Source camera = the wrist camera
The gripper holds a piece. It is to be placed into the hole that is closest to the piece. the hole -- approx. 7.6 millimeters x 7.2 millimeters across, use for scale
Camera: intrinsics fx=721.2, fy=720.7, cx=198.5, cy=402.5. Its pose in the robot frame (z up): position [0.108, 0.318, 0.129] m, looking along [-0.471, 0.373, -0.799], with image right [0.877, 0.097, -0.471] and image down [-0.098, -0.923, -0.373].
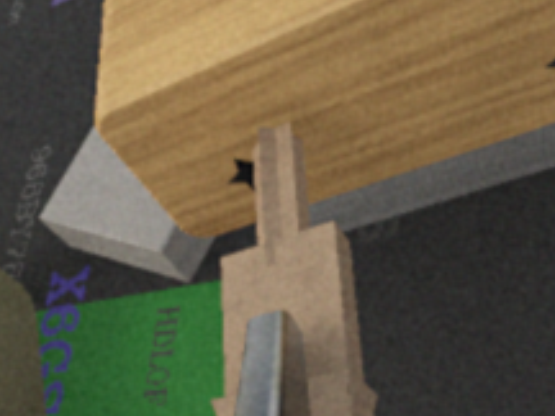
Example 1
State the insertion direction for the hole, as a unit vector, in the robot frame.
[-0.11, 0.99, 0.00]

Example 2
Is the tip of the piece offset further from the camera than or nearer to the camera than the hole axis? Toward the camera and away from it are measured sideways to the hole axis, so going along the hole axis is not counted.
nearer

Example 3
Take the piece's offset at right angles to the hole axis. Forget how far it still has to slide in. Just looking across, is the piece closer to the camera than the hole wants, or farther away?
closer

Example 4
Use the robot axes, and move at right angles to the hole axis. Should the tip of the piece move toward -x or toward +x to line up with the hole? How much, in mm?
-x, 5 mm

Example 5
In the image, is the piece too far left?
No

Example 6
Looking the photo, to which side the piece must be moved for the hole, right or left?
Left

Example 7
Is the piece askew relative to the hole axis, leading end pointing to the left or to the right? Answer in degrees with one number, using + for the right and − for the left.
0

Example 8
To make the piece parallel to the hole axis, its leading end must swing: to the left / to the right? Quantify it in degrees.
0 deg

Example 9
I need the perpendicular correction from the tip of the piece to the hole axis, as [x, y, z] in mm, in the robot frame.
[-5.5, -0.6, -5.8]

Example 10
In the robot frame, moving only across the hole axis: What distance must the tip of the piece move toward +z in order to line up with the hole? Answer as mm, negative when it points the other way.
-6

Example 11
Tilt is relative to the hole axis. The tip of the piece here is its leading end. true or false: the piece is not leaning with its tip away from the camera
true
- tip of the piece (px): (276, 138)
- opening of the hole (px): (254, 173)
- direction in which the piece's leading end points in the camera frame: [-0.02, -0.94, 0.35]
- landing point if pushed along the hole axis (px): (276, 127)
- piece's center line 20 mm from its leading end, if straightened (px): (285, 277)
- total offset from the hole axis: 8 mm
